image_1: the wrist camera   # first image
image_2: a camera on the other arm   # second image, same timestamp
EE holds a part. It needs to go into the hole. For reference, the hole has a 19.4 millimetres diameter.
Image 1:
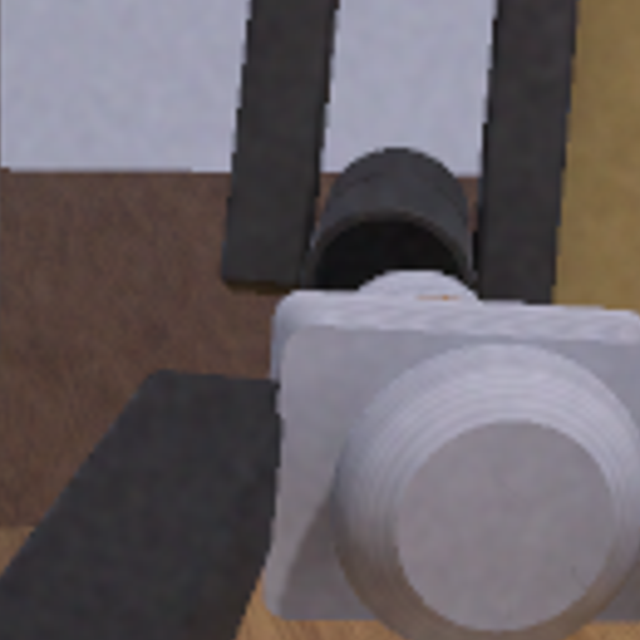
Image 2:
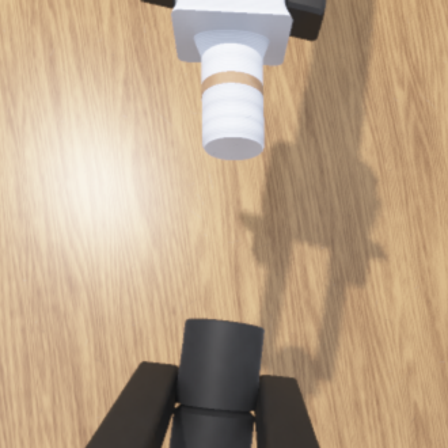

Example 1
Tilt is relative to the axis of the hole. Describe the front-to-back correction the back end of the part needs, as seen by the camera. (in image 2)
Leaning away from the camera

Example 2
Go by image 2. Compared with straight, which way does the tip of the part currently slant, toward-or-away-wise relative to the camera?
Away from the camera

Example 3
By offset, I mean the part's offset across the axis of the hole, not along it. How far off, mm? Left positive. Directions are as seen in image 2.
4 mm

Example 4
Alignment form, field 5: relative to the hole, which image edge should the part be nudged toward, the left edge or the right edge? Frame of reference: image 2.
Right edge

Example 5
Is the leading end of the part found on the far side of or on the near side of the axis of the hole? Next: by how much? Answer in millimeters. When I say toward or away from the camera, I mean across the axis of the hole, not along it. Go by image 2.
near side, 6 mm

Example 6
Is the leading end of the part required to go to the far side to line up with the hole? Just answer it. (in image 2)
yes
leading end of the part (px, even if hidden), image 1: (411, 350)
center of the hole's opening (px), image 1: (387, 291)
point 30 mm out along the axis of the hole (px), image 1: (378, 356)
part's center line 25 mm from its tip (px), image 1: (446, 415)
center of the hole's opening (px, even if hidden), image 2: (225, 324)
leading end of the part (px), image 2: (233, 149)
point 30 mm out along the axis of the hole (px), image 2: (237, 220)
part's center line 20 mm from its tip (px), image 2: (232, 78)
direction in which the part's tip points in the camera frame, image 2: [0.02, 1.00, -0.04]
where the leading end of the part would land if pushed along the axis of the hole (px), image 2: (212, 320)
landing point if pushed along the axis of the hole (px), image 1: (419, 247)

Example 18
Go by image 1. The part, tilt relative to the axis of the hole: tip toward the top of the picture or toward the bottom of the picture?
down

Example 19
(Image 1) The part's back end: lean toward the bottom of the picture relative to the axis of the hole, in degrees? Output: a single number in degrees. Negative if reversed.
-2
